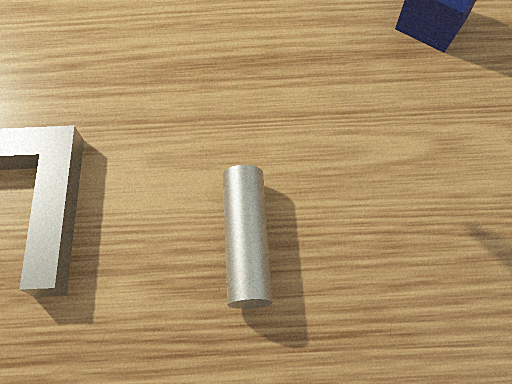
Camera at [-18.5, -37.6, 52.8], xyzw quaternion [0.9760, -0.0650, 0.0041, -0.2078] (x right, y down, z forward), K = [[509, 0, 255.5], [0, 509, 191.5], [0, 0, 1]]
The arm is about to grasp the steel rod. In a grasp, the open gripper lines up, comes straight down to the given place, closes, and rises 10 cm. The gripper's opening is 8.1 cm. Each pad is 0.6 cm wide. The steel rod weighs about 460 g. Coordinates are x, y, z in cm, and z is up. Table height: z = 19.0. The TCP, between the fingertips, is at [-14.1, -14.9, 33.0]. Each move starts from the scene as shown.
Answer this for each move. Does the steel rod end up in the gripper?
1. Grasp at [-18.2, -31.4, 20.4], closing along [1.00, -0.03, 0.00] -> No
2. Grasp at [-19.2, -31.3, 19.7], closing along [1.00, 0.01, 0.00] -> No
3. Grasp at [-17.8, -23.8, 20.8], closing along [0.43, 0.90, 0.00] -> No
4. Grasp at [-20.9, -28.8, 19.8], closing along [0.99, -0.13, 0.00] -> Yes
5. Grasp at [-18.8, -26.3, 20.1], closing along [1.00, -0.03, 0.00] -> Yes
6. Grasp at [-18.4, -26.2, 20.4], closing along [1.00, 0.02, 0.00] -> Yes
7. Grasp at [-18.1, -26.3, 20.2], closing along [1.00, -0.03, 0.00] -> Yes
